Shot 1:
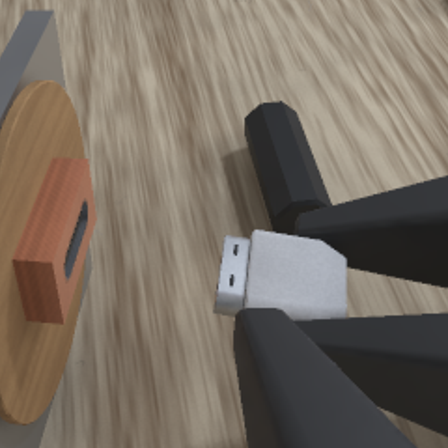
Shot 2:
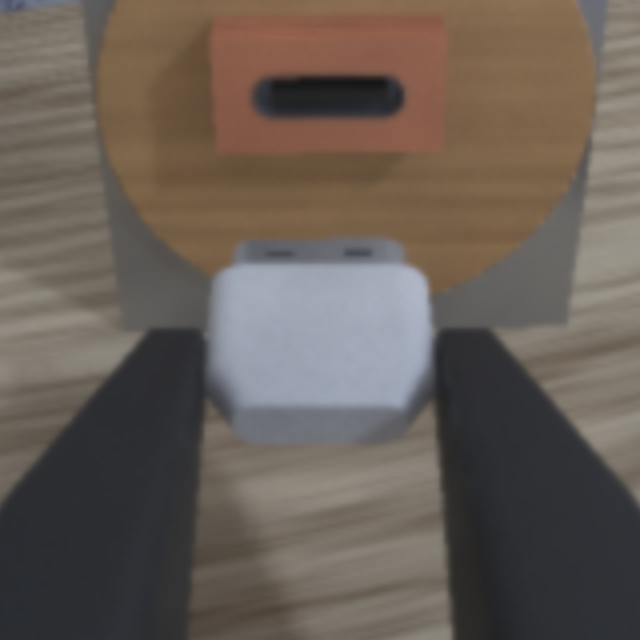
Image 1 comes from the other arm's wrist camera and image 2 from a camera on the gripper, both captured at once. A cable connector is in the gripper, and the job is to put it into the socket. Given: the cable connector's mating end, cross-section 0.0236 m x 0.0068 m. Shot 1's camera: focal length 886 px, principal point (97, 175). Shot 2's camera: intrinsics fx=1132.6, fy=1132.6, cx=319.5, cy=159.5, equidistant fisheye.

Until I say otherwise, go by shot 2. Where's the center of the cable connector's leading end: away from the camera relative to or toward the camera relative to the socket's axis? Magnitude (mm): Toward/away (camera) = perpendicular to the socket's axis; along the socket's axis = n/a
away, 6.3 mm
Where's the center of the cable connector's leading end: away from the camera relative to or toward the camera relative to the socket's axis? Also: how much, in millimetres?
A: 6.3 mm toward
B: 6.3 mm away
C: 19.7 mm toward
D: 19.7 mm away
B
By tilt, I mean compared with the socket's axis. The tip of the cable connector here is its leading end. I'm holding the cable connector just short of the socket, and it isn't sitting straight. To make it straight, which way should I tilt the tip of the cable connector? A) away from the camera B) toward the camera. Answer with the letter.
A
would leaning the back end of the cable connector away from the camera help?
no
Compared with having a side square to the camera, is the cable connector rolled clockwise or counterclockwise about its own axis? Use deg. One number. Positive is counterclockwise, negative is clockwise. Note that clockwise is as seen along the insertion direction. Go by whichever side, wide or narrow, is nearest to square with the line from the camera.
0
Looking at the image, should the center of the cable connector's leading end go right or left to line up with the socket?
right
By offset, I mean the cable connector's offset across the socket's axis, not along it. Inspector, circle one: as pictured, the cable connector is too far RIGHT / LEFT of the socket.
Left
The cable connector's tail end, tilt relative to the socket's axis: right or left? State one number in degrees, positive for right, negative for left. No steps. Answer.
0
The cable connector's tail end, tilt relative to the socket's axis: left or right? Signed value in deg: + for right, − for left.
0
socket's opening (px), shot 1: (76, 239)
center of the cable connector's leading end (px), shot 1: (218, 272)
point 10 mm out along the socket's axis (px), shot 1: (116, 241)
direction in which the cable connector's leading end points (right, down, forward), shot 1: [-0.98, -0.16, 0.13]
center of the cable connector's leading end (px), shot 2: (319, 256)
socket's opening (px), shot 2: (329, 97)
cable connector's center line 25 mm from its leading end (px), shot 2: (320, 397)
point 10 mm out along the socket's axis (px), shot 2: (329, 127)
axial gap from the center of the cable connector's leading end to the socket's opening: 34.9 mm
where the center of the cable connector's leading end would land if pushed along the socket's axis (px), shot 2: (319, 131)
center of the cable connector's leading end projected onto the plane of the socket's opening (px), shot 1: (78, 261)
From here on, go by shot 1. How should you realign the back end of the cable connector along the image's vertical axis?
Tilt it up
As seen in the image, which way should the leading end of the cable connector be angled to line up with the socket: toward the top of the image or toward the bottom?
bottom
